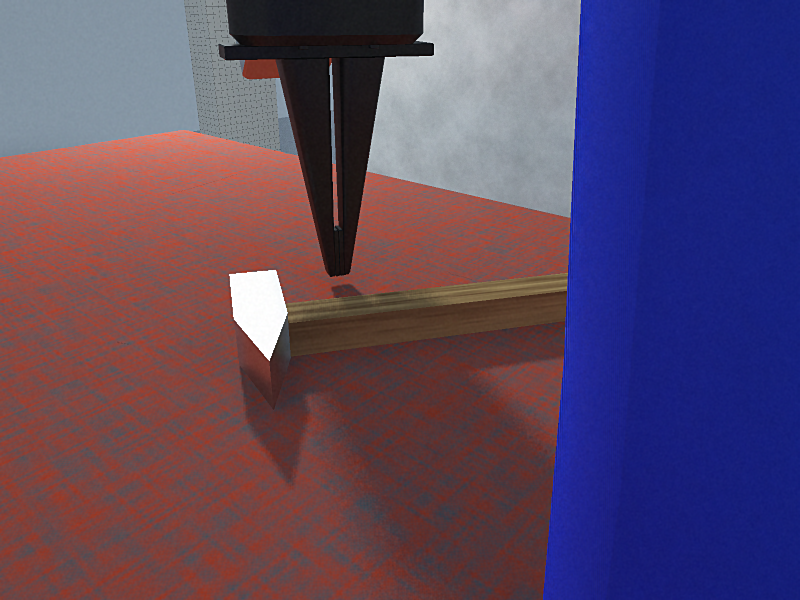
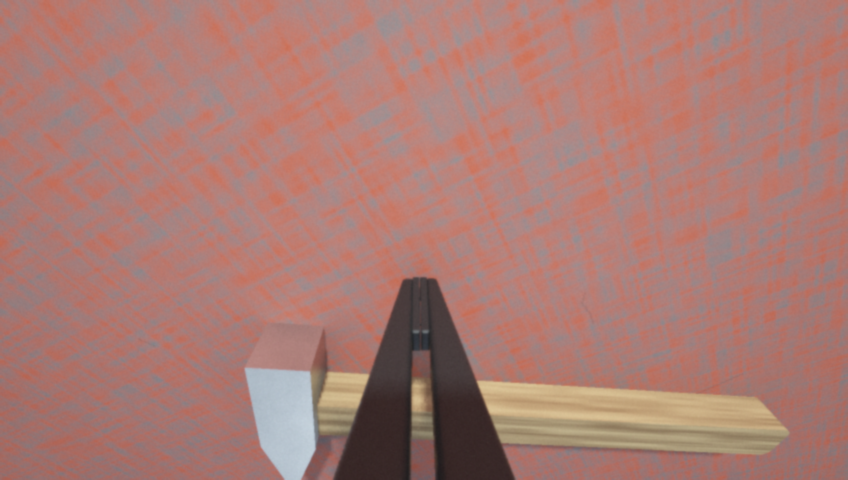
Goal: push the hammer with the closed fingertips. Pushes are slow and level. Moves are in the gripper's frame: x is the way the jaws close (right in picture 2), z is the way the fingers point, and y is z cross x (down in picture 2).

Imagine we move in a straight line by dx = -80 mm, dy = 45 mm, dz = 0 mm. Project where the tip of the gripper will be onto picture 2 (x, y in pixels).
(233, 373)

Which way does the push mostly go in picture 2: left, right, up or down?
left

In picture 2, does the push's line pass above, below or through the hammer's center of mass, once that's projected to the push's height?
Above it

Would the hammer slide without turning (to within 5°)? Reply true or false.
false
